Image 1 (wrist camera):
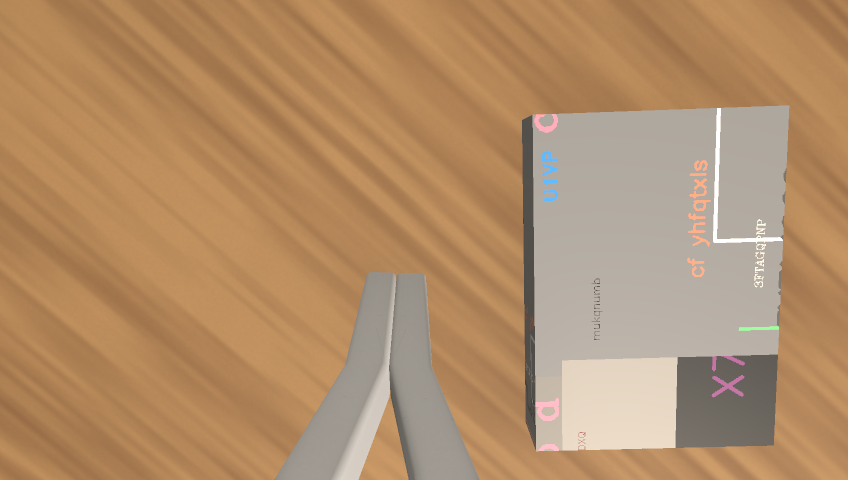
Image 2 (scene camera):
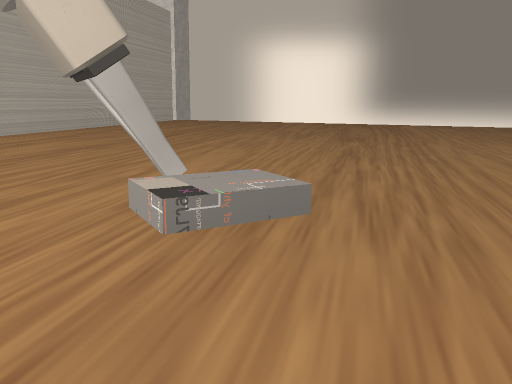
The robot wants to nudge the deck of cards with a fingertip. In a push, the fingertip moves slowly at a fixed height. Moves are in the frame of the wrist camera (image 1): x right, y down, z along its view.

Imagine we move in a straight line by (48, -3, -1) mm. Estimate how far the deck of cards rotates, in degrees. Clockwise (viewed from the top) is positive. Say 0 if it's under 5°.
0

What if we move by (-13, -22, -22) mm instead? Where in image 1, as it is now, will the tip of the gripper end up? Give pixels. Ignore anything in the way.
(331, 197)

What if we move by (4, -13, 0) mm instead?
(414, 240)
